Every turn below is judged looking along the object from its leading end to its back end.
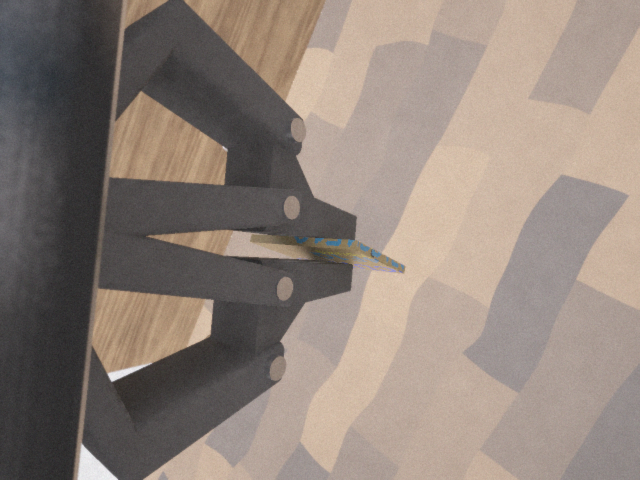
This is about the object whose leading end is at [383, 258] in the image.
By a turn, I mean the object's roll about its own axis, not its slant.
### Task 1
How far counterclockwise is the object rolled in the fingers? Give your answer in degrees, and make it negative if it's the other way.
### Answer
-11
